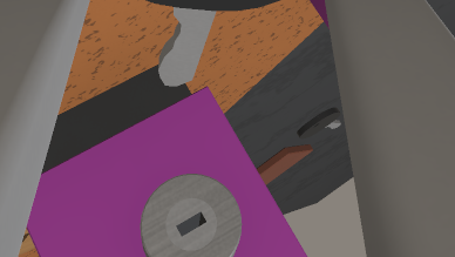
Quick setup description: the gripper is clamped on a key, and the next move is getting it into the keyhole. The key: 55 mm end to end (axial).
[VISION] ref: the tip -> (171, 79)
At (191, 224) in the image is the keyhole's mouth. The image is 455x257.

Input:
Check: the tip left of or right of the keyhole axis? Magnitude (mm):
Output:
5.5 mm left

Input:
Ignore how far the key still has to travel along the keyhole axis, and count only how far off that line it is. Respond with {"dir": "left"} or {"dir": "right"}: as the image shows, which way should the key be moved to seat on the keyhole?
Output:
{"dir": "right"}

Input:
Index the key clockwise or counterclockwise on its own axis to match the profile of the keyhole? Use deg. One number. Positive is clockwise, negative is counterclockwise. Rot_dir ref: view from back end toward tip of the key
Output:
-31

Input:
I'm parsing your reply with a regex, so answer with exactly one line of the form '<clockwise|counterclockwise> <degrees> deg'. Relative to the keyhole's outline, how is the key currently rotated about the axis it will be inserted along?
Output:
clockwise 31 deg

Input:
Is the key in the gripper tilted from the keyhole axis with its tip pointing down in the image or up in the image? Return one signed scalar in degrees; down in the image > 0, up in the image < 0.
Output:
4

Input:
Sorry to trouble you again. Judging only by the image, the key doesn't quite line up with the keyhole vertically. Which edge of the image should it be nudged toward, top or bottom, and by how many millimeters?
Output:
Bottom, 9.3 mm

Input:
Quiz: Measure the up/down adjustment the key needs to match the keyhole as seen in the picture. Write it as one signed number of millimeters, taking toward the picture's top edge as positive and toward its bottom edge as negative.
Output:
-9.3 mm

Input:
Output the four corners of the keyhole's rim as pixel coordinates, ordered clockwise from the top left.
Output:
(175, 226), (201, 211), (206, 222), (181, 236)

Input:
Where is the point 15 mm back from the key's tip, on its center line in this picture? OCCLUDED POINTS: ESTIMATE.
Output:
(183, 39)

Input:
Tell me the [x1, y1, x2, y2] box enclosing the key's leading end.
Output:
[165, 72, 177, 86]

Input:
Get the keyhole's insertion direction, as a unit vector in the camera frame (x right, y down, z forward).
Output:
[-0.10, 0.49, 0.87]

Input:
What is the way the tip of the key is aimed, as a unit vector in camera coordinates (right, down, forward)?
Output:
[-0.22, 0.54, 0.81]

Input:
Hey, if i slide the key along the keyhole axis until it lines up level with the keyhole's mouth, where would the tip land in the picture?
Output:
(170, 185)

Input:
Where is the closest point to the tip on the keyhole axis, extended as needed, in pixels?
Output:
(201, 133)
